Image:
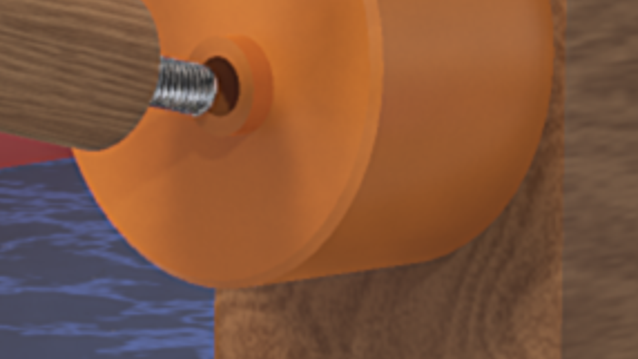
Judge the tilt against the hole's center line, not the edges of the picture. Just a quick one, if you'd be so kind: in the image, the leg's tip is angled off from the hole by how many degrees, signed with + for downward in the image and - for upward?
+13°
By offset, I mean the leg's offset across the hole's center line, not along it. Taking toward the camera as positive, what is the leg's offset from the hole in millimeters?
-1.8 mm
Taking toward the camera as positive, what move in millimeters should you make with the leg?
1.8 mm
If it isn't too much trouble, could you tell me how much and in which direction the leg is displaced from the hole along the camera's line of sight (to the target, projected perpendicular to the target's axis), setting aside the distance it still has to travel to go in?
1.8 mm away from the camera
